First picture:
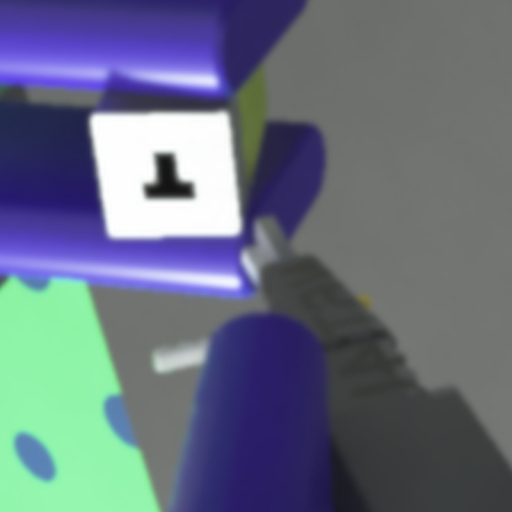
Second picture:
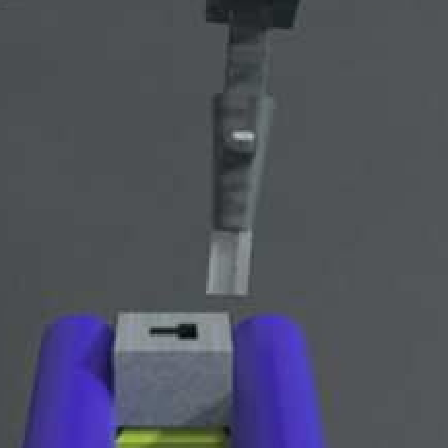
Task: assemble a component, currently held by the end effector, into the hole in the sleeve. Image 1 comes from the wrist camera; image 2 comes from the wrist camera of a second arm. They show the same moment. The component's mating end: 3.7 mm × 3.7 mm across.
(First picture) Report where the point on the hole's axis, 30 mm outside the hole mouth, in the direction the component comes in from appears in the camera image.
(97, 391)

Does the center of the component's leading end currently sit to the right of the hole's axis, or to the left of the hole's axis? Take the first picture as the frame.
right

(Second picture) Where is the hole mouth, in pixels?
(173, 331)

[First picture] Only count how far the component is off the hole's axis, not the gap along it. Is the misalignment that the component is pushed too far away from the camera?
Yes

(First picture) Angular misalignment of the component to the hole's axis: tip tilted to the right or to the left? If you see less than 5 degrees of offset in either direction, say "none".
left

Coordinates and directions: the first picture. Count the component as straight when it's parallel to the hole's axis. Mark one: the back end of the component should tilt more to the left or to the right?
left

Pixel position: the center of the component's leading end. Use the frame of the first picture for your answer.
(264, 237)

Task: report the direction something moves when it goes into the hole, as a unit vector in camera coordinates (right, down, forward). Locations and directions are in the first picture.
[0.01, -0.54, 0.84]

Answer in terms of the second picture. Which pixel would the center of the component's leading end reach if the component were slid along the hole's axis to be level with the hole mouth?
(225, 305)

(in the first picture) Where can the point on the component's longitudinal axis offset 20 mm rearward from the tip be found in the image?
(350, 382)

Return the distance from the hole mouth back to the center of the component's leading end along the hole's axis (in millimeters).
1.0

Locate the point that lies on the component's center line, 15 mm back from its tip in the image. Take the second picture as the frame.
(239, 141)

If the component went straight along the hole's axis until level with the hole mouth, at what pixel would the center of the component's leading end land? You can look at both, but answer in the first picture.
(265, 231)

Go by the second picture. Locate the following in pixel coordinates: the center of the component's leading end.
(225, 296)

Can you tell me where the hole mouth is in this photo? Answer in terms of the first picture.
(167, 176)

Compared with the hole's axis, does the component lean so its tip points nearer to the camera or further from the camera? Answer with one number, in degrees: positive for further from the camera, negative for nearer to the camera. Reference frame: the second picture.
-22.9

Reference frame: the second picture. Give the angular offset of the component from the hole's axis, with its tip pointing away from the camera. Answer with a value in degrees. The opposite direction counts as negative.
-22.9
